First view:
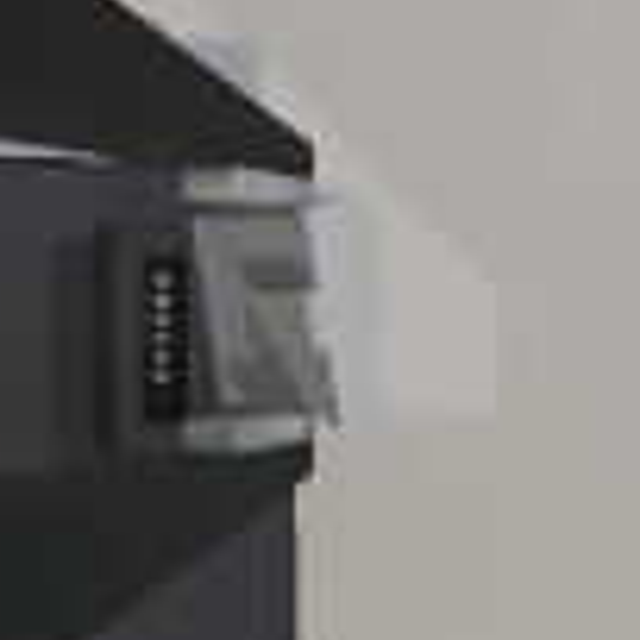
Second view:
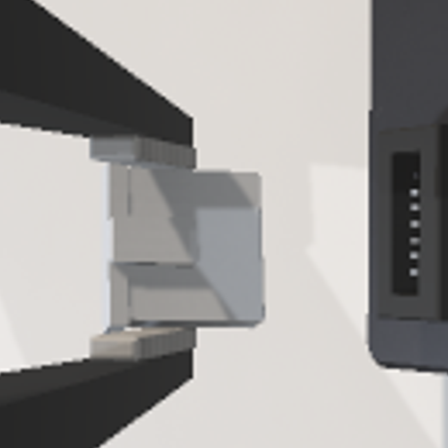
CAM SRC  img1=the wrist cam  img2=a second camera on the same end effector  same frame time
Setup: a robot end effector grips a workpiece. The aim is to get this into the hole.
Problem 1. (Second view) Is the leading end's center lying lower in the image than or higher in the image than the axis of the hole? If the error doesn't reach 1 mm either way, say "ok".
Lower
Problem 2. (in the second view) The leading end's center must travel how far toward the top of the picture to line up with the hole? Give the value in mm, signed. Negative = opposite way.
4
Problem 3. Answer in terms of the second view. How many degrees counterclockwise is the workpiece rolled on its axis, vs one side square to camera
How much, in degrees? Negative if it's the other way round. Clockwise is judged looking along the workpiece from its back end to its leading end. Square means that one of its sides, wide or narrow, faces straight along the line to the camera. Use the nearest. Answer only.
14
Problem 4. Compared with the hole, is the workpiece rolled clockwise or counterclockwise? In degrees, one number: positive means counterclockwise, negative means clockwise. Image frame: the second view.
13
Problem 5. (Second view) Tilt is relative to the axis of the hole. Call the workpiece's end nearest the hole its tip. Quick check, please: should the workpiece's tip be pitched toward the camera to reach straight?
No
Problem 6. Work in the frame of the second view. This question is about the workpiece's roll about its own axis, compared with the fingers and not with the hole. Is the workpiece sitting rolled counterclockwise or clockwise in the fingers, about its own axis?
Counterclockwise
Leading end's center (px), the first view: (224, 306)
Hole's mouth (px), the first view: (164, 338)
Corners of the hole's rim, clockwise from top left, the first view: (140, 252), (189, 252), (189, 424), (140, 425)
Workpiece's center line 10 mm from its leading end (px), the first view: (292, 309)
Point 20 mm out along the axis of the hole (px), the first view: (214, 345)
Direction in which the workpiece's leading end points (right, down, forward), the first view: [-0.69, -0.03, 0.72]
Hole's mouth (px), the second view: (405, 223)
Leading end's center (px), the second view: (257, 250)
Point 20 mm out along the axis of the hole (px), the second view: (274, 219)
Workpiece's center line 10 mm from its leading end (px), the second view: (170, 248)
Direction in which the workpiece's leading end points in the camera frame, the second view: [0.95, 0.03, 0.30]
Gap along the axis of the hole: 22 mm
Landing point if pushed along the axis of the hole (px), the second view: (402, 252)
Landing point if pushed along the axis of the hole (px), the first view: (168, 304)
